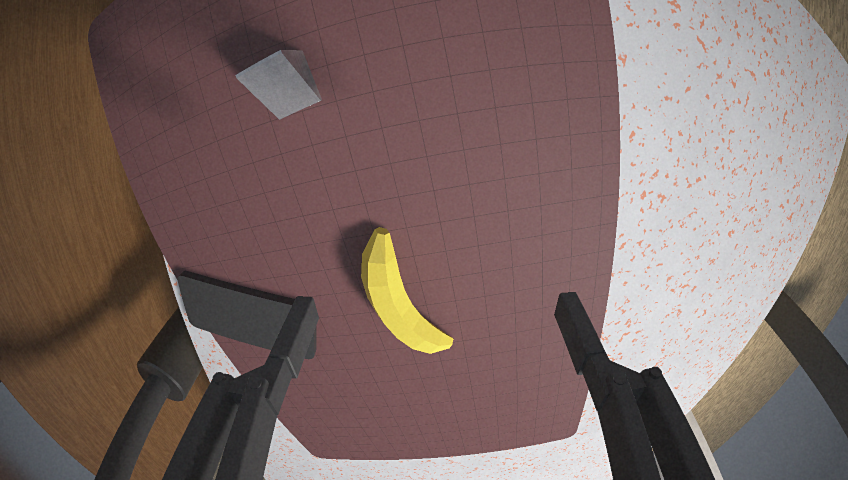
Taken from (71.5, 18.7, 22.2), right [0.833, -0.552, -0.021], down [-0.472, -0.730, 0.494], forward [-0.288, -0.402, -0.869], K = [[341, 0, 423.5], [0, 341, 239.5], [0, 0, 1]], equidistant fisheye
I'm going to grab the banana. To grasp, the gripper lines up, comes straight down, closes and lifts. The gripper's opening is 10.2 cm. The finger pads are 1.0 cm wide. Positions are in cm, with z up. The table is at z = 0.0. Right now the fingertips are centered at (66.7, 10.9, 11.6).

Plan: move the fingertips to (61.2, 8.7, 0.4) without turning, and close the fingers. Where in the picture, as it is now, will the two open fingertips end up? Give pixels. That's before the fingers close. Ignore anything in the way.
(325, 259) and (456, 257)

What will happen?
It's held firmly, and lifts cleanly.
